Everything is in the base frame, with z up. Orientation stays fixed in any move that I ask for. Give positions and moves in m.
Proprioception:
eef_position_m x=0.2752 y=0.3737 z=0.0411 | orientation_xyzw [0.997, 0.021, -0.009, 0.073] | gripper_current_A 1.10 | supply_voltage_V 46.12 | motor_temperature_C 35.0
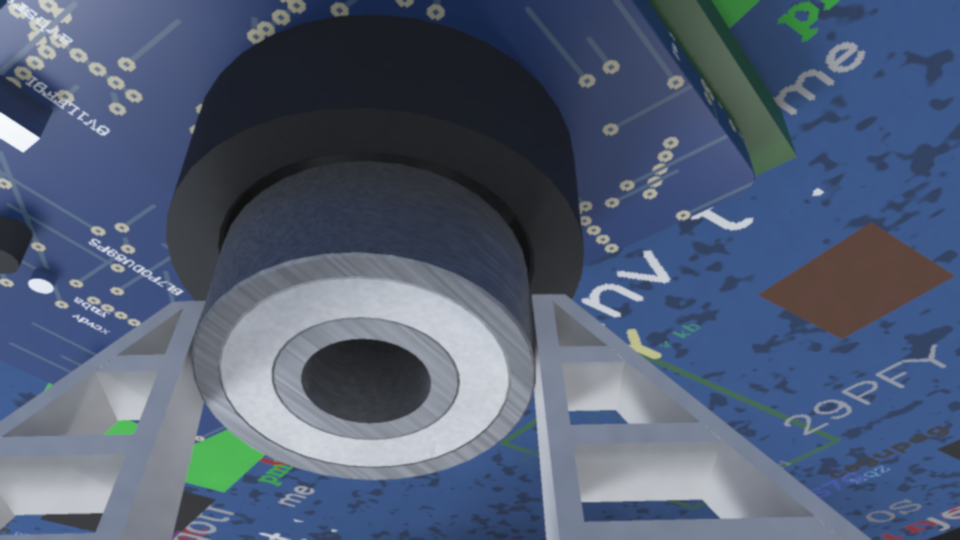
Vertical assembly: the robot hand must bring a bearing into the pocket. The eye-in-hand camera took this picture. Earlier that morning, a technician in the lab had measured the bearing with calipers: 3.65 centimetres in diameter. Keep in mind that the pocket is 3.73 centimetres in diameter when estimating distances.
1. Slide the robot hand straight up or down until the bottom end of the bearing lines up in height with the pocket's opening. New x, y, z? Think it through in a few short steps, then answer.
Now at x=0.2752 y=0.3737 z=0.0411
Move by x=0.0000 y=0.0000 z=-0.0030
x: 0.2752 + 0.0000 = 0.2752
y: 0.3737 + 0.0000 = 0.3737
z: 0.0411 - 0.0030 = 0.0381
Answer: x=0.2752 y=0.3737 z=0.0381
